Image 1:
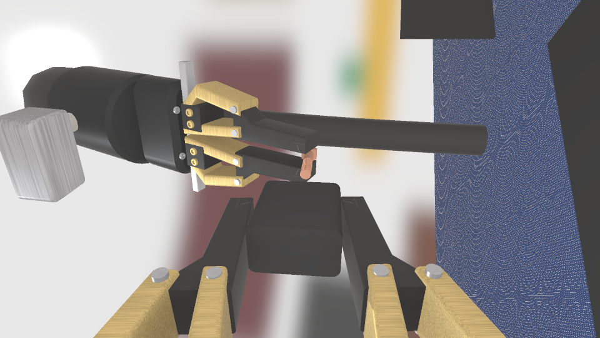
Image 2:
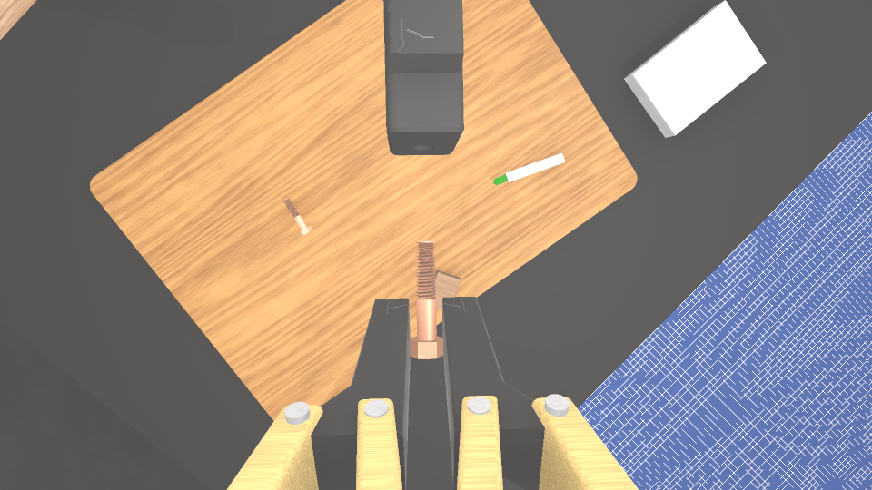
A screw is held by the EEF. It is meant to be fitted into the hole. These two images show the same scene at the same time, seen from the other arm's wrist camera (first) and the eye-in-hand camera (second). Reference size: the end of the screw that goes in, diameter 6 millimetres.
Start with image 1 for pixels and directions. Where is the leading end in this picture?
(305, 174)
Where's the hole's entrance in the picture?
(311, 201)
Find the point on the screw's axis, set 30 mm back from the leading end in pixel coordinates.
(309, 154)
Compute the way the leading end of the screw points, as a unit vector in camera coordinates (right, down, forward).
[-0.09, 0.42, -0.90]
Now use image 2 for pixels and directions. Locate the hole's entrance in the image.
(423, 147)
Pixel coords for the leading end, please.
(425, 241)
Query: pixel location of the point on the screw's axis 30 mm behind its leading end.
(426, 343)
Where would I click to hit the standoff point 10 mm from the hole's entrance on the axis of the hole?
(424, 180)
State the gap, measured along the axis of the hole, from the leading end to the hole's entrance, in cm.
2.8 cm
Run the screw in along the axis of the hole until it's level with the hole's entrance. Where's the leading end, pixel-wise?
(423, 144)
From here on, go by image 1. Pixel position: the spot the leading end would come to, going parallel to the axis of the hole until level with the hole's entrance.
(300, 200)
